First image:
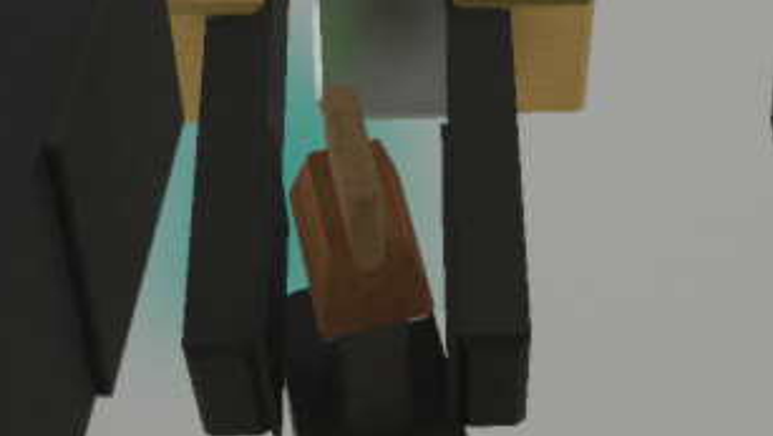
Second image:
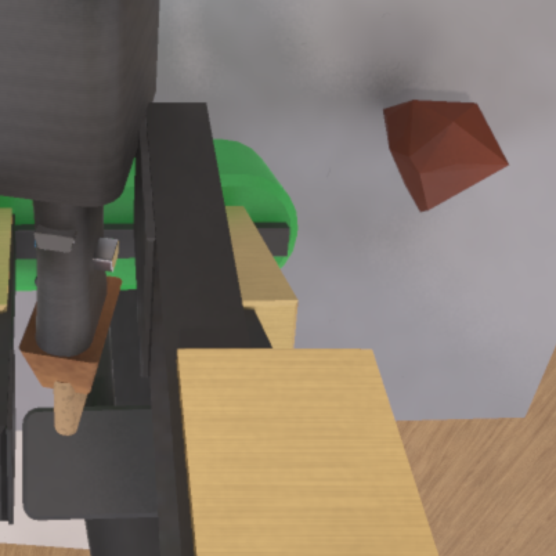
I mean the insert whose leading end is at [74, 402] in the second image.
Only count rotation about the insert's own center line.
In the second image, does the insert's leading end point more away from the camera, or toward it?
away
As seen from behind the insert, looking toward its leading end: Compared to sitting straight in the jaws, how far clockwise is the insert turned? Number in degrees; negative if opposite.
12
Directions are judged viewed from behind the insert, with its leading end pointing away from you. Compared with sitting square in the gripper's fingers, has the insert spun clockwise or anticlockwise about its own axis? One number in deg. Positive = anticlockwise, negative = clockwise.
-12
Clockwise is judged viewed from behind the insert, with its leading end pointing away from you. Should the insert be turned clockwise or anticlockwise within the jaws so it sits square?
anticlockwise
